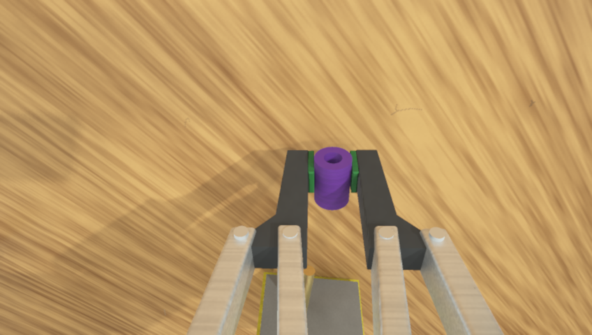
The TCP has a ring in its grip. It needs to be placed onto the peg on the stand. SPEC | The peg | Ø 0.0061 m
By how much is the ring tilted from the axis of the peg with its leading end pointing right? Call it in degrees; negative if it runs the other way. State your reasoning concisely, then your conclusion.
Leading end at (331, 198)
20 mm back along its center line: (333, 159)
If it were straight, that would be at (339, 160)
The difference has a component of 6.3 px left
At about 2.66 px/mm, that's 6.3 / 2.66 = 2.4 mm
Its tail end leans asin(2.4 / 20) = 7° that way, so its leading end points right
So: 7
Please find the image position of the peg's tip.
(309, 270)
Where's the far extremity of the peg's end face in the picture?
(310, 265)
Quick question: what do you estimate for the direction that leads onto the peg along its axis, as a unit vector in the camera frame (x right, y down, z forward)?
[-0.09, 0.77, 0.63]
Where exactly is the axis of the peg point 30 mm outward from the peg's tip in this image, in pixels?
(316, 230)
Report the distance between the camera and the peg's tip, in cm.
20.0 cm
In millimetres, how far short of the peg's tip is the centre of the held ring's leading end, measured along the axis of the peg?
51.7 mm
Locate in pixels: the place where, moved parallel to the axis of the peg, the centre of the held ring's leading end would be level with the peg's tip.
(316, 273)
